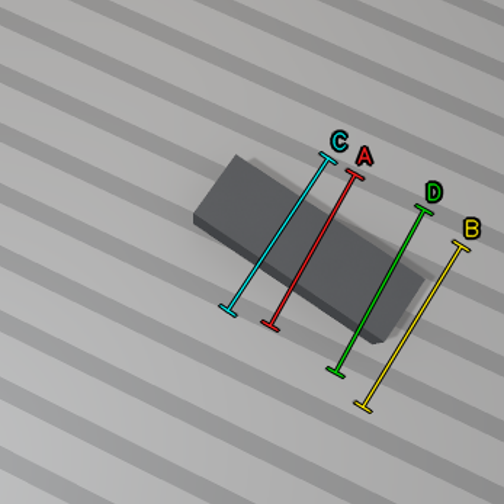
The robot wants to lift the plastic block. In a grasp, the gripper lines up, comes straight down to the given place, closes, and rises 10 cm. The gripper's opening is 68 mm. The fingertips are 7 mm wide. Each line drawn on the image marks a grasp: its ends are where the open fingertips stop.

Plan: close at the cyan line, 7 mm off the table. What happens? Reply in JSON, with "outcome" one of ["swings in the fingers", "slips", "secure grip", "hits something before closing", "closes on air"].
{"outcome": "secure grip"}
